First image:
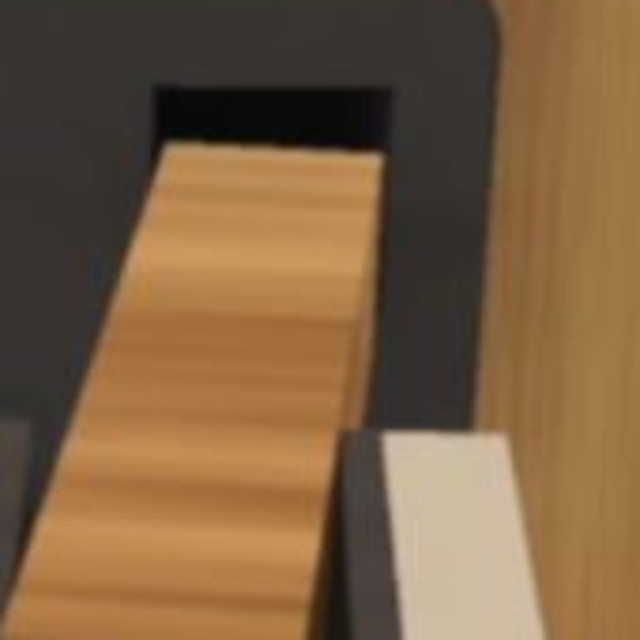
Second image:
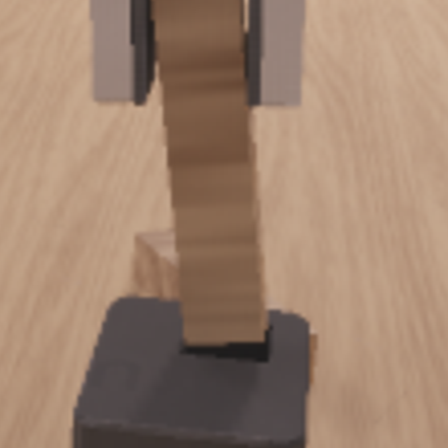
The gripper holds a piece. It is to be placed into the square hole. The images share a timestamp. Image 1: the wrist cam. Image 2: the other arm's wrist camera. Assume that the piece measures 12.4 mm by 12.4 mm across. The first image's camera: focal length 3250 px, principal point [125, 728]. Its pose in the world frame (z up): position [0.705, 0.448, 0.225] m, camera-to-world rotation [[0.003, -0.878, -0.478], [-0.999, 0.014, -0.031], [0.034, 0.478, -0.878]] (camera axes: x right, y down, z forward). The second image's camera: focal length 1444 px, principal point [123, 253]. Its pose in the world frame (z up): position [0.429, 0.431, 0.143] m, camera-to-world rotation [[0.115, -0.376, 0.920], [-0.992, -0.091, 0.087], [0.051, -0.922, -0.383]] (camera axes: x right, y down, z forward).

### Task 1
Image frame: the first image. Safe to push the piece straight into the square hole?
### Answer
No. Tilt the piece's rear end 9° right, pivoting on its tip. Move the piece 1.8 mm to the near side. Then push it straight in.
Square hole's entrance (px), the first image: [269, 202]
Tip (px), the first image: [270, 251]
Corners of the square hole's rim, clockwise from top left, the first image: [152, 85], [394, 86], [381, 314], [148, 313]
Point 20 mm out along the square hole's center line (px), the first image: [296, 326]
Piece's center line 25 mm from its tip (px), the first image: [231, 418]
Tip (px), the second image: [227, 326]
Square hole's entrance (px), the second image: [227, 338]
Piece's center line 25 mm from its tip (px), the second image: [214, 178]
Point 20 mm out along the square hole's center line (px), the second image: [237, 223]
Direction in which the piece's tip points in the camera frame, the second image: [0.10, 0.92, 0.37]
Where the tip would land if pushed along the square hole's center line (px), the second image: [225, 344]
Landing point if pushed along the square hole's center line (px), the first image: [266, 232]
